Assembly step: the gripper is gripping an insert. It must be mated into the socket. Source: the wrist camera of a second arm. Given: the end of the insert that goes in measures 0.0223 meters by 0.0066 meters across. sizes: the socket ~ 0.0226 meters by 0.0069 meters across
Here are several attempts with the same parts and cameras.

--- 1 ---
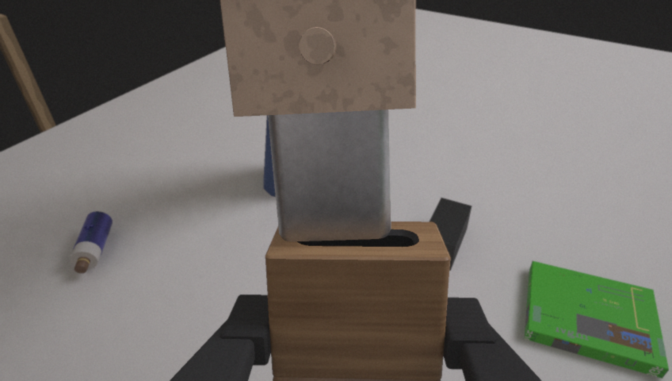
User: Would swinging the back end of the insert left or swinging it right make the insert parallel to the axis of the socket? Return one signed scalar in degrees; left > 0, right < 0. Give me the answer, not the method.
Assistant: -3
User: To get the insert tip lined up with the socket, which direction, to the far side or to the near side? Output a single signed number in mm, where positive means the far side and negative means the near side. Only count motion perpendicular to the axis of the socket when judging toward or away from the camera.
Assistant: -0.1
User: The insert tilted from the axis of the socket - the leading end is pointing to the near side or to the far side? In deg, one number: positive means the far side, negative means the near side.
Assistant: -1
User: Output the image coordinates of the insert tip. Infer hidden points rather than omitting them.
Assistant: (335, 234)
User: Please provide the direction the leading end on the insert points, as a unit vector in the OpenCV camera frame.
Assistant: [0.05, 0.96, 0.28]

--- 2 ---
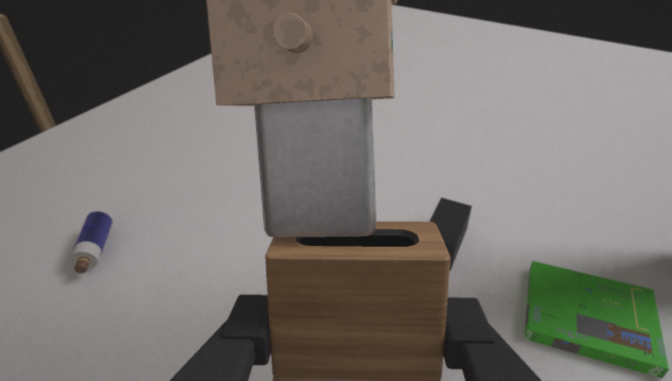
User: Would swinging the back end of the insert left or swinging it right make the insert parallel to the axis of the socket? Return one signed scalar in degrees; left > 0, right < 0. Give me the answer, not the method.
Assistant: -2
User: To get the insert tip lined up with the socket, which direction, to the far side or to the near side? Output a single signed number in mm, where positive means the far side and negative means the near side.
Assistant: +0.9
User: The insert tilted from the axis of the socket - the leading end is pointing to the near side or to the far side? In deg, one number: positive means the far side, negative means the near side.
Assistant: -8
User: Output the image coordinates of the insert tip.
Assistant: (320, 232)
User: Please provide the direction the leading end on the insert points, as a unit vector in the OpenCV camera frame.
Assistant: [0.05, 0.98, 0.17]

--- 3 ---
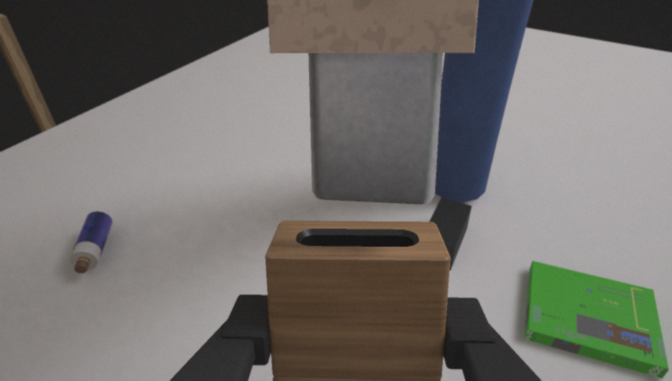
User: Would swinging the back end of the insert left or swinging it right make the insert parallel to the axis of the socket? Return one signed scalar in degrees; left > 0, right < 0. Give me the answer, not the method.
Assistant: 0
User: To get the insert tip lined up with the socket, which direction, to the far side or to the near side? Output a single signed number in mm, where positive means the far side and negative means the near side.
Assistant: +4.9
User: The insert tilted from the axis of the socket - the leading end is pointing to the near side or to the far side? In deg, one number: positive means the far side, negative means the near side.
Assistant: 0
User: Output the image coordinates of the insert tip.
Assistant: (372, 196)
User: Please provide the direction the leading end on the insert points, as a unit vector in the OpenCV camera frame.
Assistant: [0.01, 0.95, 0.30]

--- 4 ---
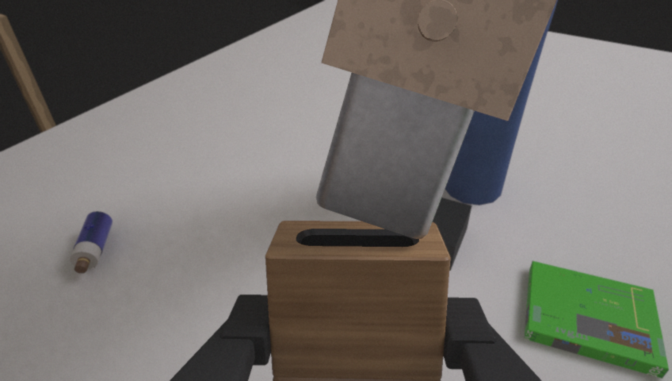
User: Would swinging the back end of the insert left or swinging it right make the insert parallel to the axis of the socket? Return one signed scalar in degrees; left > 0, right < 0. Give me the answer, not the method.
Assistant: +17
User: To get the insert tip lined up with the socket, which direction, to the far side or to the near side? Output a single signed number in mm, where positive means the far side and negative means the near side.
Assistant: +2.7
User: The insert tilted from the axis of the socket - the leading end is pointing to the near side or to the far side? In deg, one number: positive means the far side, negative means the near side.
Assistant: 0
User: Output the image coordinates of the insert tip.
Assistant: (370, 217)
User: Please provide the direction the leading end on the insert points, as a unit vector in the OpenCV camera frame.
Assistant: [-0.28, 0.91, 0.30]
